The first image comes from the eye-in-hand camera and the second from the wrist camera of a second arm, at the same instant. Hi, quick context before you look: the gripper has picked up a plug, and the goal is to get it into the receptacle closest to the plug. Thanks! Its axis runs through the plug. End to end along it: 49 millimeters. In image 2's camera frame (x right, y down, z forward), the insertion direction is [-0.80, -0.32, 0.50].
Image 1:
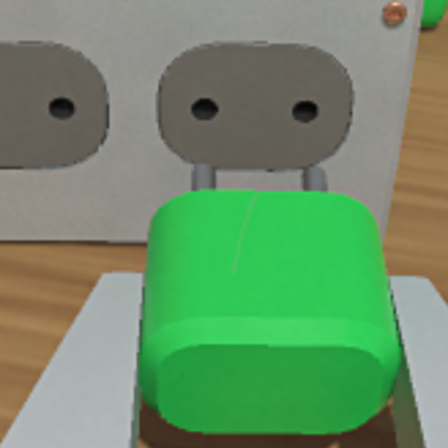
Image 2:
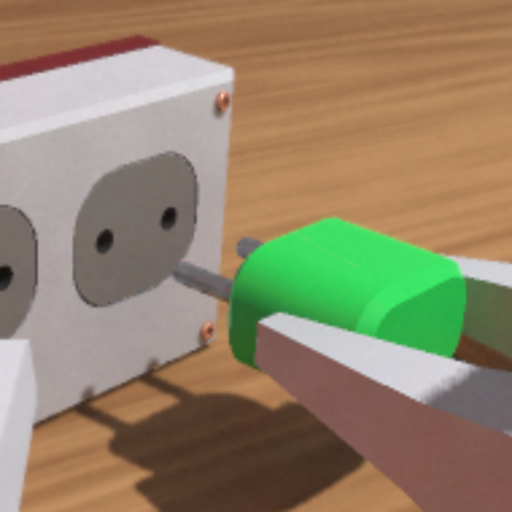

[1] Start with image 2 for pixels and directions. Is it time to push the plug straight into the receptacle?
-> Yes. It's lined up and straight, so slide it straight in.

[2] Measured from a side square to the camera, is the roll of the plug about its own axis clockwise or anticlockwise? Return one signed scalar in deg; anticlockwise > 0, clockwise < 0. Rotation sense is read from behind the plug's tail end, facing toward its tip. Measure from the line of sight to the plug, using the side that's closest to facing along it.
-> 28
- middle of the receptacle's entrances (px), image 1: [255, 110]
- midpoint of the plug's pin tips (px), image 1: [258, 172]
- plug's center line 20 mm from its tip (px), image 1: [263, 250]
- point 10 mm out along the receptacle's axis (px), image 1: [257, 141]
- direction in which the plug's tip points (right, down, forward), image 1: [0.01, -0.69, 0.72]
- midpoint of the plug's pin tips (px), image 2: [210, 258]
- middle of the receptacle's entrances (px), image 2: [137, 229]
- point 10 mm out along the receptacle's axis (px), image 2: [175, 244]
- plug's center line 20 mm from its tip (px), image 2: [292, 290]
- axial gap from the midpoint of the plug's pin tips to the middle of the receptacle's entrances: 19.2 mm
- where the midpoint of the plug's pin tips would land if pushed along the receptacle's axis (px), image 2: [137, 229]
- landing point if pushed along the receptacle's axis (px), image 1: [254, 110]

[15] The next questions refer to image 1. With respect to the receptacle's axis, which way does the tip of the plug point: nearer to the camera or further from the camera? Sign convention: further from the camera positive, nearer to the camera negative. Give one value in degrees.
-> 0
